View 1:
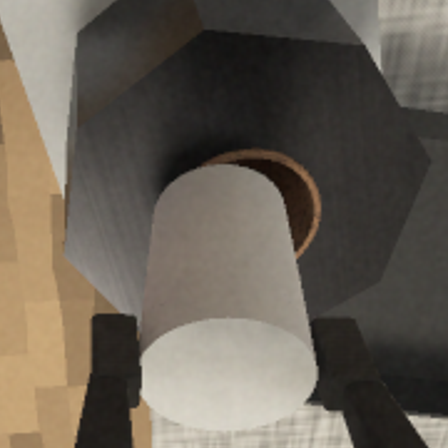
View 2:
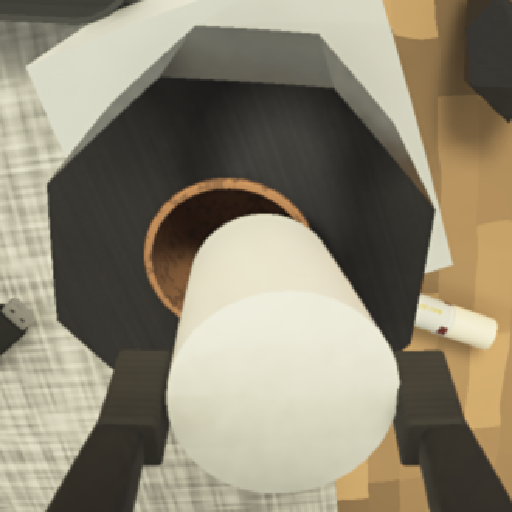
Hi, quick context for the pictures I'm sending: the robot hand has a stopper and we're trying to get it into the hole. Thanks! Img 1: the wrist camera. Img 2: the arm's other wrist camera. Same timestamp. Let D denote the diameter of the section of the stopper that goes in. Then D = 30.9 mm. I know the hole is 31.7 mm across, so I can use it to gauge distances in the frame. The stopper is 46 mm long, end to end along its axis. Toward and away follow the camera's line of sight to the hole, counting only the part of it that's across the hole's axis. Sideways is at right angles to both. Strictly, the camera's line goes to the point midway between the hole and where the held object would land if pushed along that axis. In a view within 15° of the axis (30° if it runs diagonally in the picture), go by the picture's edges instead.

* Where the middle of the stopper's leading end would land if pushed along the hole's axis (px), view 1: (216, 209)
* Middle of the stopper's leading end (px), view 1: (218, 218)
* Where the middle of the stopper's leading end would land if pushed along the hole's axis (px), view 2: (263, 275)
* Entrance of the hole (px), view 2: (229, 261)
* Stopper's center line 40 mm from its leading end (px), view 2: (280, 380)
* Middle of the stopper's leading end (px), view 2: (262, 284)
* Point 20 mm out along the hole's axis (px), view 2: (222, 314)
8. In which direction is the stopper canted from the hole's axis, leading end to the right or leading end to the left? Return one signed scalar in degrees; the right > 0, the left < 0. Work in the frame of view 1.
8
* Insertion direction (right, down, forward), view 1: [0.00, -0.65, 0.76]
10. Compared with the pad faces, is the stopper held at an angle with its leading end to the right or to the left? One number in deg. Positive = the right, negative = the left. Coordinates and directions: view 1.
5
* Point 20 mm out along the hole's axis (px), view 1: (259, 272)
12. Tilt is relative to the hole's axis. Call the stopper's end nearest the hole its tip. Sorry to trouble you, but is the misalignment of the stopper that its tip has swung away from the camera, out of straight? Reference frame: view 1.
No
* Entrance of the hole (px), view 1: (243, 222)
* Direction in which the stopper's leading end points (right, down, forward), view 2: [-0.09, -0.31, 0.95]
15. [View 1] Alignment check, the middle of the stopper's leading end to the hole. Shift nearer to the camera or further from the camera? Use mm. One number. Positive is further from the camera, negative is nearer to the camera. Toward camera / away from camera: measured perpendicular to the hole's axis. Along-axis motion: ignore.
5.3
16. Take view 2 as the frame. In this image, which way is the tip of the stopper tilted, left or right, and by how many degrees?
Left, 4 degrees
